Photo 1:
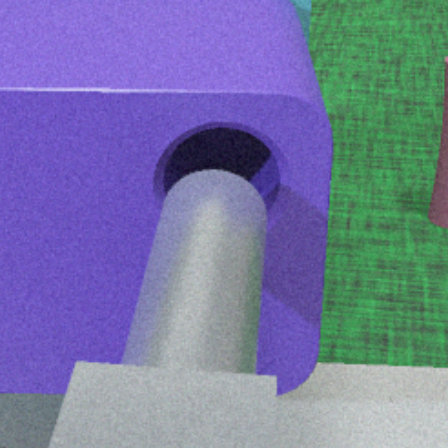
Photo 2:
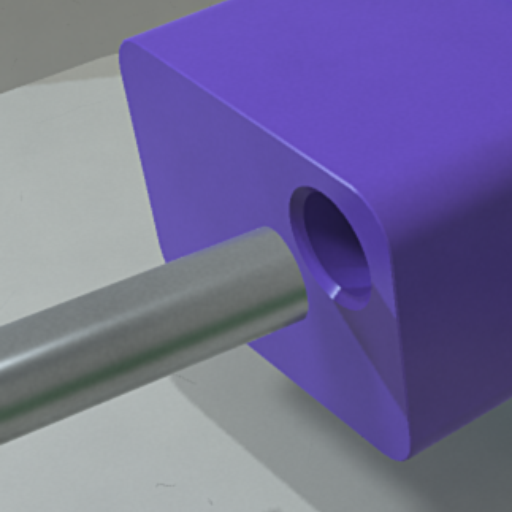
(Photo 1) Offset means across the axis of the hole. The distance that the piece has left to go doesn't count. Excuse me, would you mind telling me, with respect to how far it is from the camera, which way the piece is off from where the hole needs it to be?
Too far from the camera

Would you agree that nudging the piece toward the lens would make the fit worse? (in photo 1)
No

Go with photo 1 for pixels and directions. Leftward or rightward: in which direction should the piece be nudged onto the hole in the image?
Rightward

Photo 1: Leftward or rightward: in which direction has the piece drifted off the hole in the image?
Leftward

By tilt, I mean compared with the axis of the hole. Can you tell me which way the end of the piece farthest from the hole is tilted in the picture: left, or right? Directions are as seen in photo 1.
Left

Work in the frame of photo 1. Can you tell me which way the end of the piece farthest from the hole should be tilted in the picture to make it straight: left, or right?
Right

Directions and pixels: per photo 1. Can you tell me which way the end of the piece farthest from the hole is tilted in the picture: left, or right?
Left
